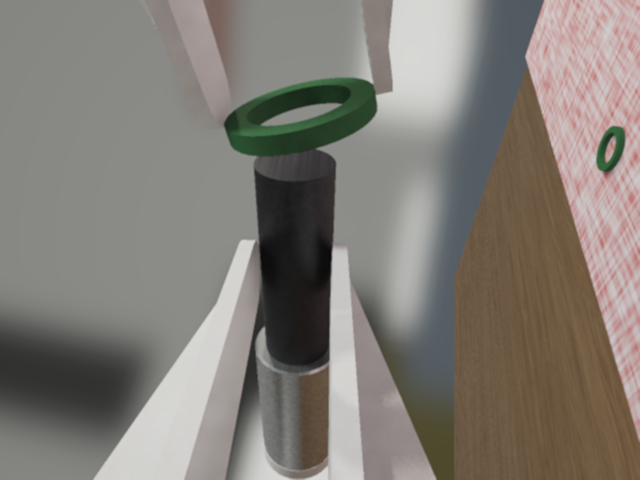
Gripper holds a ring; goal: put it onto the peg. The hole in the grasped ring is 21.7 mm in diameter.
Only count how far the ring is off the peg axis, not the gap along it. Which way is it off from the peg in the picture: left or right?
Right
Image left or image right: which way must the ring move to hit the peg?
Image left
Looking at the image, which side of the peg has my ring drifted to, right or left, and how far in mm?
Right, 1.8 mm
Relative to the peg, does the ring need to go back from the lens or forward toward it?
Back from the lens, 6.9 mm.
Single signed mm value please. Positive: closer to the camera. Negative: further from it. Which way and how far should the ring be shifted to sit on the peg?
-6.9
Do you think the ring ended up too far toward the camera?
Yes
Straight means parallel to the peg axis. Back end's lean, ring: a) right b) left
b
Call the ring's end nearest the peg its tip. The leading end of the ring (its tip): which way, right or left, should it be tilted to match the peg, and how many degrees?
Left, 13°
